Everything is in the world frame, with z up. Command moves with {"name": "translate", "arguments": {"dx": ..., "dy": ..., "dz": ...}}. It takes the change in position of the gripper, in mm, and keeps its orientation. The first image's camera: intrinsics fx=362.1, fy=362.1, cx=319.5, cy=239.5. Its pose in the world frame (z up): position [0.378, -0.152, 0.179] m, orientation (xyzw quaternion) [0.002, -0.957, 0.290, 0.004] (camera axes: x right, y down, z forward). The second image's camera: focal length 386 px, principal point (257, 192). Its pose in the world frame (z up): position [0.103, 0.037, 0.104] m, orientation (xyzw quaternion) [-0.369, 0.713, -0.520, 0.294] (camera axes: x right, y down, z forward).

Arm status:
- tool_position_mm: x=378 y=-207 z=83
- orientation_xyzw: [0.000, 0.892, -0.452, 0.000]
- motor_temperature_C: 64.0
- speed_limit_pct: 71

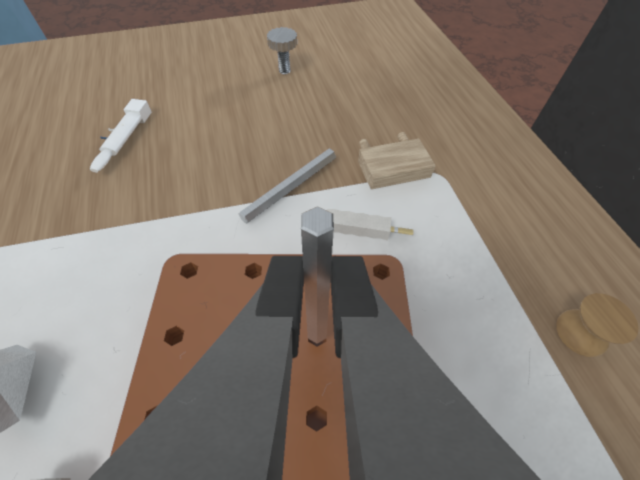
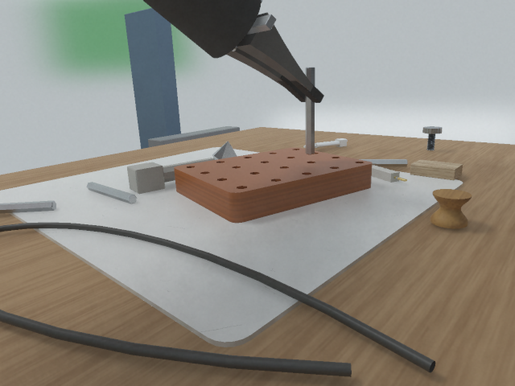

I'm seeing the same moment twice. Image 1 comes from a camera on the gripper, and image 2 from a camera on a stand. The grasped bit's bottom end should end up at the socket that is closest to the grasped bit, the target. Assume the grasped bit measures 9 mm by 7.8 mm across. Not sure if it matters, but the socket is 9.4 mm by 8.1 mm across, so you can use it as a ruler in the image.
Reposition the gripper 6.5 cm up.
{"name": "translate", "arguments": {"dx": 0, "dy": 0, "dz": 65}}
